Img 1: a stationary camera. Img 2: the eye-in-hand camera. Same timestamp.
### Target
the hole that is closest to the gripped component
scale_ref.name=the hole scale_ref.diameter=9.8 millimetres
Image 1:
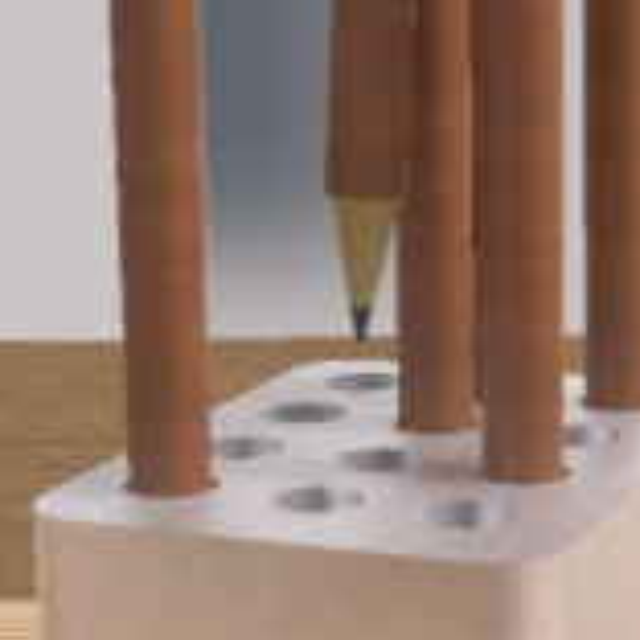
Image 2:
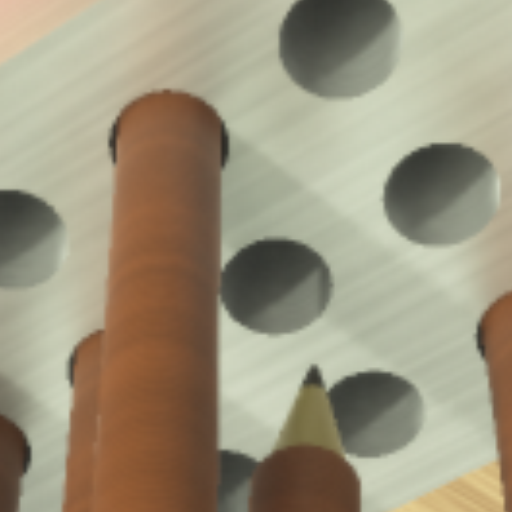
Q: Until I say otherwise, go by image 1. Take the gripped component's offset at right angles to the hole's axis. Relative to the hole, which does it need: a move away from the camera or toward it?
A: away

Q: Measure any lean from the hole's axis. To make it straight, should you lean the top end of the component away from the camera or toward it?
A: toward

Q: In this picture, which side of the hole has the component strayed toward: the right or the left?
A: It has strayed toward the left.

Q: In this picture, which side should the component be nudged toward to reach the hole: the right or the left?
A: It should be nudged toward the right.

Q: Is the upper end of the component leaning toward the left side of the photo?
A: No
